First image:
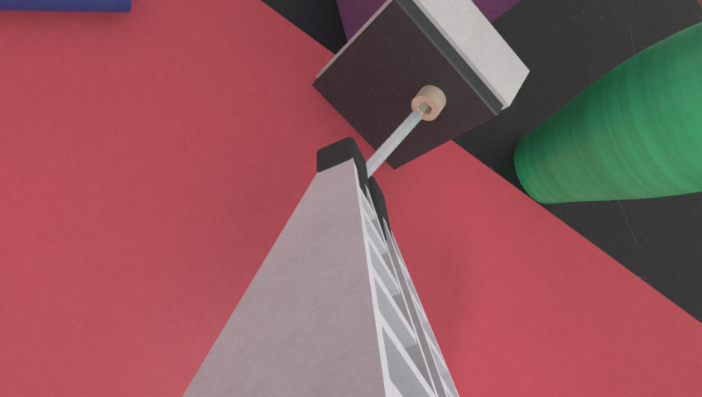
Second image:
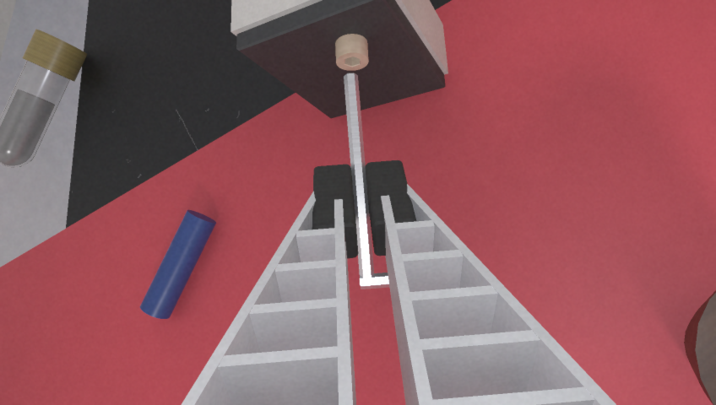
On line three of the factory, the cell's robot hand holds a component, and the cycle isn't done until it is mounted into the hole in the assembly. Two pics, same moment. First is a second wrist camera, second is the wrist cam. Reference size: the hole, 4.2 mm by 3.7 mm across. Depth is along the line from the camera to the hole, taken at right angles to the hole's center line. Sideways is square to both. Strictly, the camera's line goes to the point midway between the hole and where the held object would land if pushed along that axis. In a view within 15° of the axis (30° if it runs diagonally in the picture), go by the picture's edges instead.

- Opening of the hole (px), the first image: (424, 108)
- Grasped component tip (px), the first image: (417, 114)
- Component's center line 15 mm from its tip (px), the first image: (384, 151)
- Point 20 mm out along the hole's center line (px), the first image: (389, 156)
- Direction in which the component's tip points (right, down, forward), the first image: [0.61, -0.68, 0.40]
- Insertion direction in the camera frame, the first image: [0.51, -0.68, 0.53]
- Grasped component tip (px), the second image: (350, 74)
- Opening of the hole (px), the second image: (352, 61)
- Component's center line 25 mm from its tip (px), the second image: (359, 177)
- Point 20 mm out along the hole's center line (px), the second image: (356, 138)
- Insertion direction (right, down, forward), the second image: [-0.05, -0.96, 0.27]
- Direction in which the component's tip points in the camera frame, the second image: [-0.08, -0.99, 0.11]
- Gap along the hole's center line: 3 mm
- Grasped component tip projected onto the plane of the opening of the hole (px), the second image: (350, 62)
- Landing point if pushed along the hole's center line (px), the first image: (423, 106)

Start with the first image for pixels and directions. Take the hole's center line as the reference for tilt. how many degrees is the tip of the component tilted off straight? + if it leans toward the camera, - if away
+8.0°

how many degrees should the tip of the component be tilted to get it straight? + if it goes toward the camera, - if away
-8.0°

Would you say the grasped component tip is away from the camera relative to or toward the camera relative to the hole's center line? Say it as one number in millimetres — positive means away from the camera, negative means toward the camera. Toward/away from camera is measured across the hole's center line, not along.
0

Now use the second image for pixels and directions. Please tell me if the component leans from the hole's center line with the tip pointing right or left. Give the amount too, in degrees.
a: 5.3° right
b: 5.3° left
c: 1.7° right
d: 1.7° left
d

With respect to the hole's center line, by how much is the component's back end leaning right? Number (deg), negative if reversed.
1.7
